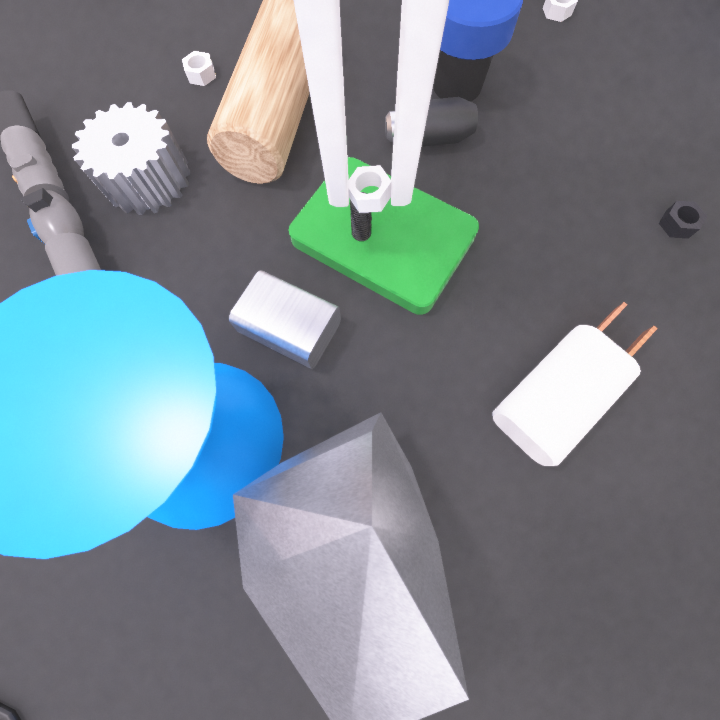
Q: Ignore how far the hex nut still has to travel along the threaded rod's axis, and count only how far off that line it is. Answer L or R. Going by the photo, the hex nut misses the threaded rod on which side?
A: R

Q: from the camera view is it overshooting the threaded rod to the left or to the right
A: to the right

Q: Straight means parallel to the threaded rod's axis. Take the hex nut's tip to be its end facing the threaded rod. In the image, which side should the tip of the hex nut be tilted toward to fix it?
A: Left

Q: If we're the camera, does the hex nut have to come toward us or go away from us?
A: away from us

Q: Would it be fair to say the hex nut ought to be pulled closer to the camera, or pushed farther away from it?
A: pushed

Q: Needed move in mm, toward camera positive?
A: -2 mm
